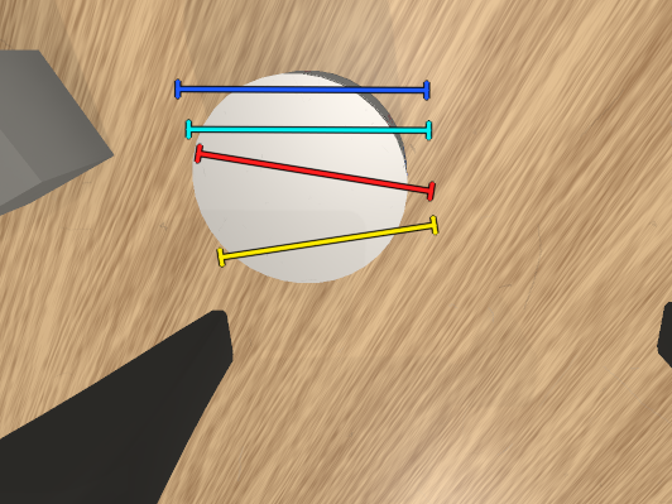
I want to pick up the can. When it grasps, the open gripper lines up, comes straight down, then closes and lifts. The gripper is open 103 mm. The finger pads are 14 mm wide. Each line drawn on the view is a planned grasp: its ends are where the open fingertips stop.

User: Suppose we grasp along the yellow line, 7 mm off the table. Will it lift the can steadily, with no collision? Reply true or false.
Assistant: false
